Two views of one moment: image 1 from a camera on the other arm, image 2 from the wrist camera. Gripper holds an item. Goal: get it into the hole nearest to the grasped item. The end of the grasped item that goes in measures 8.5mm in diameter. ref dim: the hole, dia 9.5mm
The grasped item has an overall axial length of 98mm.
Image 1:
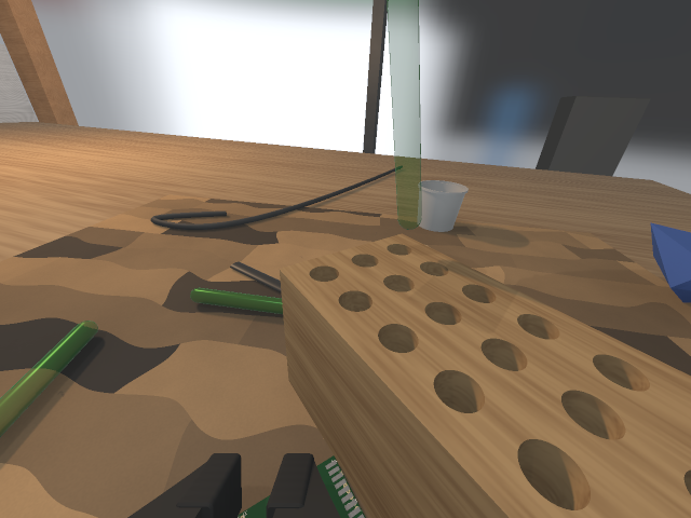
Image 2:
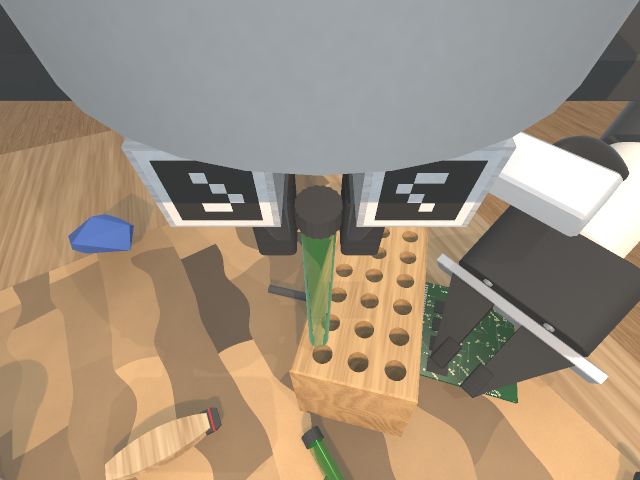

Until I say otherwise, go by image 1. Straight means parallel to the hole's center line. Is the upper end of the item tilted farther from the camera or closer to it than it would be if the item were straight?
farther
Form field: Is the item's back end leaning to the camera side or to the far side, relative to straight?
The back end leans 2.1° to the far side.
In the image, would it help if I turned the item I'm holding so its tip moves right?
No
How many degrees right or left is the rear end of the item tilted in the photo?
10.3° left.
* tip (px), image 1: [410, 228]
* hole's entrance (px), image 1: [399, 249]
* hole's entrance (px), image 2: [322, 353]
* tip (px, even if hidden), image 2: [318, 340]
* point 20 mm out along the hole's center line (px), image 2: [320, 333]
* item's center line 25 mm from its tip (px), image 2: [318, 321]
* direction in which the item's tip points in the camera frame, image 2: [0.00, 0.54, 0.84]
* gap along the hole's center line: 8.8 mm
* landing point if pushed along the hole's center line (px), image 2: [319, 349]
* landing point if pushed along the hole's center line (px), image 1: [406, 250]
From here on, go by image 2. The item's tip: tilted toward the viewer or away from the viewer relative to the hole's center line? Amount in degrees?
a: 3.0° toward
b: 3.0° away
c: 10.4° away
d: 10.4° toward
c
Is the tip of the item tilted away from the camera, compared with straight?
Yes
